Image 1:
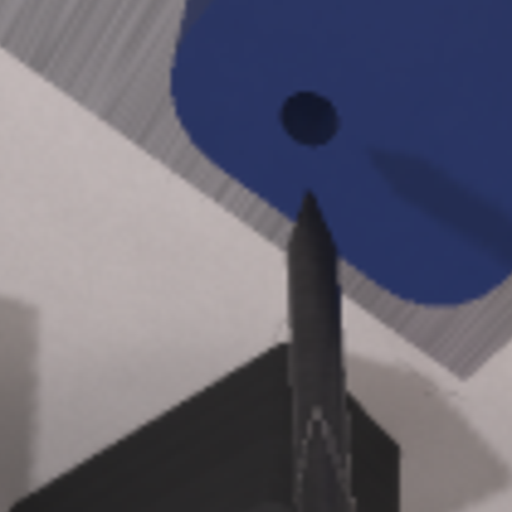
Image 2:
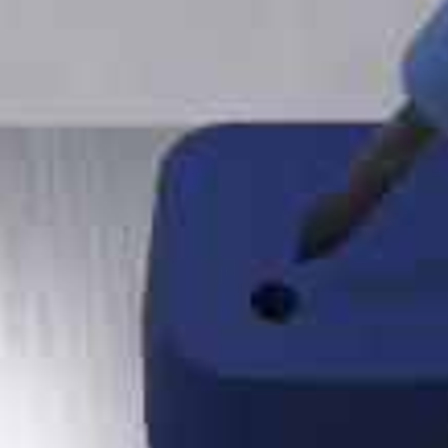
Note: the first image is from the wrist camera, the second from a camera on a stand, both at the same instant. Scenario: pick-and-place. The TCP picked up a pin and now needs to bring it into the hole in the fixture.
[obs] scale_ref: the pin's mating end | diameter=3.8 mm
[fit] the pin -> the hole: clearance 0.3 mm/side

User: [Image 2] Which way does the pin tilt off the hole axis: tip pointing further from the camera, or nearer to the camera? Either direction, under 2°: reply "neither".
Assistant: Further
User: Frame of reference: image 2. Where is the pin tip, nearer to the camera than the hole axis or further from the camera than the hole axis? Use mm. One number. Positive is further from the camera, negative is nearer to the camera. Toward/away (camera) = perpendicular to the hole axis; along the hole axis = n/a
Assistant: -0.5
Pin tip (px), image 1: x=309, y=193
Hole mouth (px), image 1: x=309, y=119
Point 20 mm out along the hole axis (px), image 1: x=293, y=272
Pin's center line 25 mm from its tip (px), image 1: x=323, y=474
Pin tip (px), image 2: x=298, y=260
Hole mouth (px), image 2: x=275, y=301
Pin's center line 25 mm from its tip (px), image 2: x=409, y=133
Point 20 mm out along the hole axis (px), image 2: x=302, y=175
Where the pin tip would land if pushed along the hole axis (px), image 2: x=287, y=308
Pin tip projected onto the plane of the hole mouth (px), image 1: x=315, y=135
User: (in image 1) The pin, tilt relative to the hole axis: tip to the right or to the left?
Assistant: Left
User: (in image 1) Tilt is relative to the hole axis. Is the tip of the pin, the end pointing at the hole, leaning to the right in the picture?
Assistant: No
